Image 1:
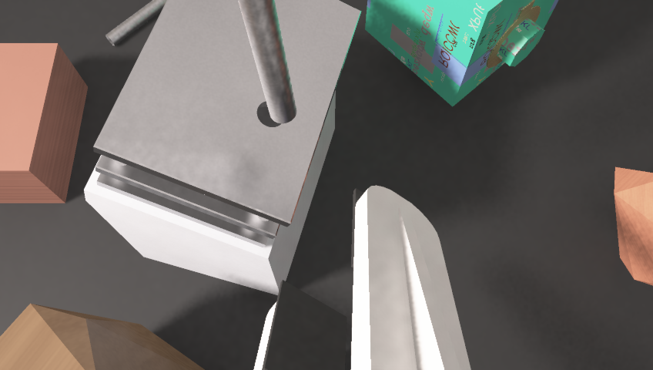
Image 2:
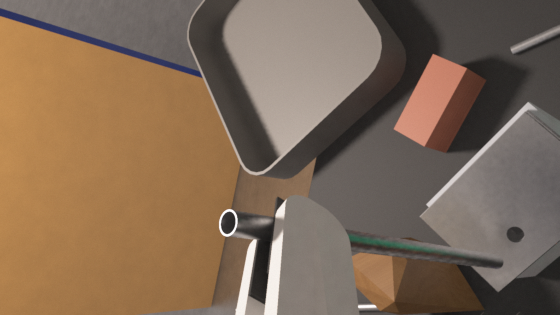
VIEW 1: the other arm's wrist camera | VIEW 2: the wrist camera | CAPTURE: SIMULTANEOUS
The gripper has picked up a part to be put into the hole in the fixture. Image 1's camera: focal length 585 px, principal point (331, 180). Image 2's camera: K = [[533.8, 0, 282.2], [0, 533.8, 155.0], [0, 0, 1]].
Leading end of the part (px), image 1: (283, 112)
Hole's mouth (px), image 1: (270, 113)
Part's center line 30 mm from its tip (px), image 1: (263, 27)
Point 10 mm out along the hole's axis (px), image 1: (279, 99)
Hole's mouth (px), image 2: (515, 234)
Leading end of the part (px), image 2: (496, 261)
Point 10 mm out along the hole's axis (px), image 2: (513, 239)
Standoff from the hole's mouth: 23.3 mm
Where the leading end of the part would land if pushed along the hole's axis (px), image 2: (501, 248)
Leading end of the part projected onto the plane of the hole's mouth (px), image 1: (261, 145)

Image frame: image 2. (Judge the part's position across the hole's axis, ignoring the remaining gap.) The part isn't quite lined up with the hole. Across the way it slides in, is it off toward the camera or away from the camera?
away

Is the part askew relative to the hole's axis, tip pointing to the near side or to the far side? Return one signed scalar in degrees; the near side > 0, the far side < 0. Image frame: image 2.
-13

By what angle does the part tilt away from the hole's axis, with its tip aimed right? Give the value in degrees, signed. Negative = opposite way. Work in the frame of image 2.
21

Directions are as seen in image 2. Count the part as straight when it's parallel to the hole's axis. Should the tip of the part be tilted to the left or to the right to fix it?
The tip should be tilted to the left.
